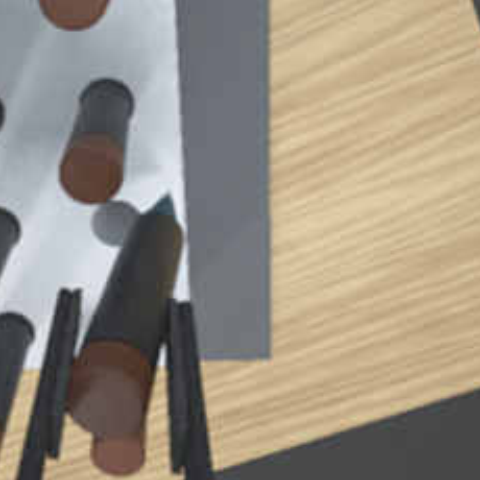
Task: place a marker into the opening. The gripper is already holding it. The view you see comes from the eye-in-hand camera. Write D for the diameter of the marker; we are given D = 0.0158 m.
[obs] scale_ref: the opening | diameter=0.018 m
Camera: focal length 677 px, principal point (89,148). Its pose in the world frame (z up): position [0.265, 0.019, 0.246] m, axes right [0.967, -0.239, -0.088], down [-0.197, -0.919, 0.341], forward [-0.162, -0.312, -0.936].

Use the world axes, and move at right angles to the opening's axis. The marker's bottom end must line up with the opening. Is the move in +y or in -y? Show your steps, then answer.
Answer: Move right ≈ -16.5 mm, along [0.97, -0.25, 0.00]
Move away from the camera ≈ 18.5 mm, along [-0.25, -0.97, 0.00]
y: -16.5 × -0.25 + 18.5 × -0.97 = -13.8 mm
Answer: -y

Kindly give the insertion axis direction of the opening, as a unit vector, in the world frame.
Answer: [0.00, 0.00, -1.00]

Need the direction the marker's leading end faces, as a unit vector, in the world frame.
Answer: [0.13, -0.04, -0.99]

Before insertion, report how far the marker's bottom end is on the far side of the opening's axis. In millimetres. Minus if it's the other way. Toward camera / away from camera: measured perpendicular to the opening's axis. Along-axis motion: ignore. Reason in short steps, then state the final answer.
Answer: Leading end at (169,193), opening at (117,223)
Gap along the axis ≈ 14.2 mm
Pushed straight in, it lands at (168,175)
Its miss has a component of 50.5 px towards the camera
Scale that way ≈ 2.73 px/mm
Offset = 50.5 / 2.73 = 18.5 mm
Answer: -18.5

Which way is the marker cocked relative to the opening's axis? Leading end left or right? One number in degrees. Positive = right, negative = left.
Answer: 8

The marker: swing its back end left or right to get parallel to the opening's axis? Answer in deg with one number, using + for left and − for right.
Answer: -8

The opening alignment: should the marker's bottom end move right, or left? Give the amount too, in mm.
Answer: left, 16.5 mm

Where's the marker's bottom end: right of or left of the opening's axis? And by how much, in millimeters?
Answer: right, 16.5 mm

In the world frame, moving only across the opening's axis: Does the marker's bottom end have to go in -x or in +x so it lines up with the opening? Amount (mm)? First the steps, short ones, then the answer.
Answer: Move right ≈ -16.5 mm, along [0.97, -0.25, 0.00]
Move away from the camera ≈ 18.5 mm, along [-0.25, -0.97, 0.00]
x: -16.5 × 0.97 + 18.5 × -0.25 = -20.6 mm
Answer: -x, 20.6 mm

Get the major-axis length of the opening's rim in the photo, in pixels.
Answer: 53 px

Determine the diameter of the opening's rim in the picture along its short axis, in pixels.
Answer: 47 px

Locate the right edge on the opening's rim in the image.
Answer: (143,225)

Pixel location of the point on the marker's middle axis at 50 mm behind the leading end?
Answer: (144,273)

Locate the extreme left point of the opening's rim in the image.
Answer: (90,222)

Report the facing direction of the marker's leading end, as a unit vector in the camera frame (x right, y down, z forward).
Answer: [0.23, -0.33, 0.92]

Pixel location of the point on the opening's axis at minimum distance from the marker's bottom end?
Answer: (114,243)
